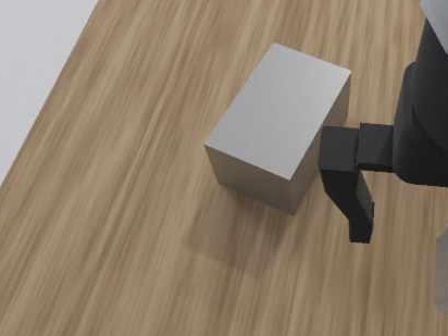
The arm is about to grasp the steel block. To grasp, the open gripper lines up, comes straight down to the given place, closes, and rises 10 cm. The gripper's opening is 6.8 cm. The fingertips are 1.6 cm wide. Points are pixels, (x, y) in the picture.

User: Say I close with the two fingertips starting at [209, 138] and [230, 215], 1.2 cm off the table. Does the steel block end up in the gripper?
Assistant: No
